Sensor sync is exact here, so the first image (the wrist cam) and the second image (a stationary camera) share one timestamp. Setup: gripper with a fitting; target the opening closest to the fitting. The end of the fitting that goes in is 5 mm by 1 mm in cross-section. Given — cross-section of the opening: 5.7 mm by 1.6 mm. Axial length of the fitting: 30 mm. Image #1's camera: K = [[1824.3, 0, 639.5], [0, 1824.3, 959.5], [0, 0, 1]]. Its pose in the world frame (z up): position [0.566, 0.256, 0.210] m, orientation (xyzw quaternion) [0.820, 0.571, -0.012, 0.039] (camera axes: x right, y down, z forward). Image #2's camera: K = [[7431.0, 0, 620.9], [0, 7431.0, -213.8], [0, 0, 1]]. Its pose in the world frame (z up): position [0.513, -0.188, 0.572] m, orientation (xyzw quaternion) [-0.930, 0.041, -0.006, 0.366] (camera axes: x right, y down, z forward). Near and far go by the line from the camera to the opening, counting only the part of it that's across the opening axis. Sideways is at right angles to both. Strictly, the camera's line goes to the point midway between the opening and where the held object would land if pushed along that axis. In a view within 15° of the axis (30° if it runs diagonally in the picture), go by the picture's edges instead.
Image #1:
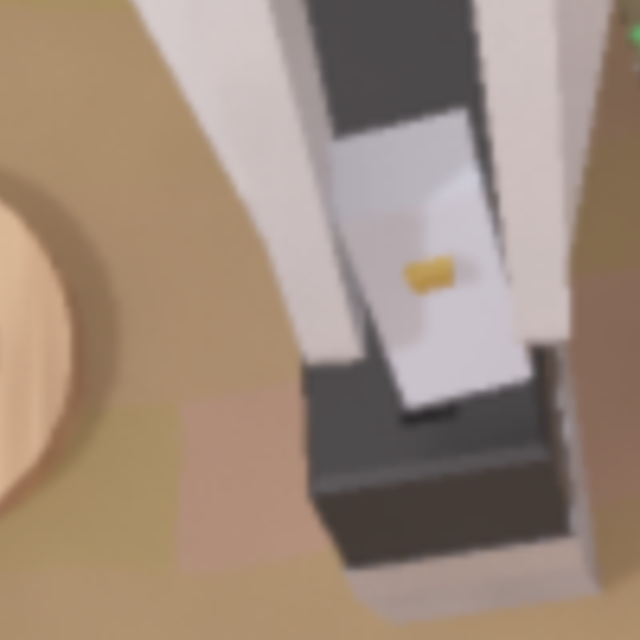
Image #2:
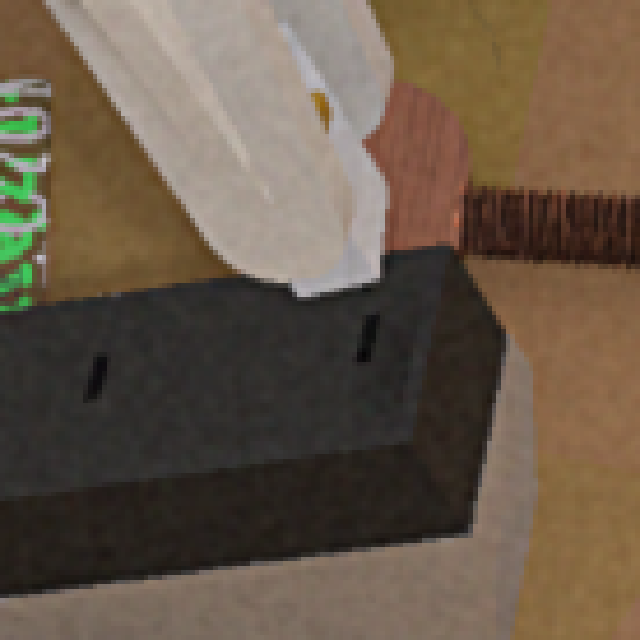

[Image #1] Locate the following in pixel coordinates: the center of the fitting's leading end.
(475, 395)
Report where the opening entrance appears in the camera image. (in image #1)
(429, 415)
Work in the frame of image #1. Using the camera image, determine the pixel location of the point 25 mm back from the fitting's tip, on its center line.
(415, 208)
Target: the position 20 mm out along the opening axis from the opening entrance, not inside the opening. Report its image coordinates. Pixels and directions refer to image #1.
(377, 274)
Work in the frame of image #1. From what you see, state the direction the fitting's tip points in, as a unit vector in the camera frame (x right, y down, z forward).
[0.11, 0.31, 0.95]
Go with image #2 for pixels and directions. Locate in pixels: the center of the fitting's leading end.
(369, 282)
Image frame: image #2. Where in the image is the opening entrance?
(367, 338)
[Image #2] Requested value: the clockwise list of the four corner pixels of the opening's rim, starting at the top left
(364, 315), (380, 313), (370, 361), (354, 363)
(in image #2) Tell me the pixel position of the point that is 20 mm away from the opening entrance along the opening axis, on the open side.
(280, 201)
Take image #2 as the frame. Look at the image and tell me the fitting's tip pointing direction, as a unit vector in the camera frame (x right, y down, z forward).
[0.37, 0.67, 0.65]
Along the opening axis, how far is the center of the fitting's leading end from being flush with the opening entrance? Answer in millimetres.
2.2 mm
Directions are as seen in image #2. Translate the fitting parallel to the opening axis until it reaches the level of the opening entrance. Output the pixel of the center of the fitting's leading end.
(378, 297)
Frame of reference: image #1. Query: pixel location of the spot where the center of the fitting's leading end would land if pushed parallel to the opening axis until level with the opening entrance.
(480, 409)
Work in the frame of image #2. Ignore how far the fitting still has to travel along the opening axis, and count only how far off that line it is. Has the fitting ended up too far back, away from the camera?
Yes
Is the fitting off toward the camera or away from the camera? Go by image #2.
away from the camera
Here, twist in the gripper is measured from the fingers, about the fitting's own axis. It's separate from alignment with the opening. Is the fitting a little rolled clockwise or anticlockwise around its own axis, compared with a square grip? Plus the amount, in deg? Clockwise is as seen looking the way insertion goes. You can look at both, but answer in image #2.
Hard to tell from this view: probably between 9 degrees clockwise and 21 degrees anticlockwise. A closer look or another angle would help.
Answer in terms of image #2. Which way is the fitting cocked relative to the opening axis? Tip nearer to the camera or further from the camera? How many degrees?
Hard to tell from this view: probably between 5 degrees nearer and 22 degrees further. A closer look or another angle would help.
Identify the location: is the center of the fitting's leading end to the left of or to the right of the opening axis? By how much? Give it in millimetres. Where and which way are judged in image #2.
Right, 2.9 mm
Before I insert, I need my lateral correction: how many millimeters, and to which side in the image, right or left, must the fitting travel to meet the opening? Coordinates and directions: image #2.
2.9 mm, left
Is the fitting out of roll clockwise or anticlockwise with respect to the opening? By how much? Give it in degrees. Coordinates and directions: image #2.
Unclear from this view: somewhere between 4 degrees clockwise and 26 degrees anticlockwise. A closer look or another angle would help.
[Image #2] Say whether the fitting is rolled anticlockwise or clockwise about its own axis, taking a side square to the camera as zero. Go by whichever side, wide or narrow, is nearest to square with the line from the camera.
Clockwise
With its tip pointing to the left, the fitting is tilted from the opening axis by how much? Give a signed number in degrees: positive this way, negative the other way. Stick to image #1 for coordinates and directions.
0
